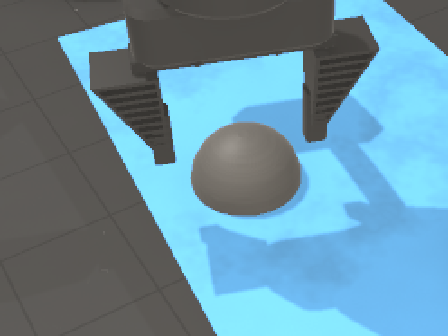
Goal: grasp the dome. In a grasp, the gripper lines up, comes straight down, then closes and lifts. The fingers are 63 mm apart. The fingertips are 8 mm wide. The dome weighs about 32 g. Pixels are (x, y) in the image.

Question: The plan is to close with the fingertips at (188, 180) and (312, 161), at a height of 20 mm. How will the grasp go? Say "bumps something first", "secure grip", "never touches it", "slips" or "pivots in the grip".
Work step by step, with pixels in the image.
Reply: Way in: clear.
The fingers overlap it by 6 mm from their tips.
They meet a corner or a slope.
That's too steep for friction to hold.
Answer: slips
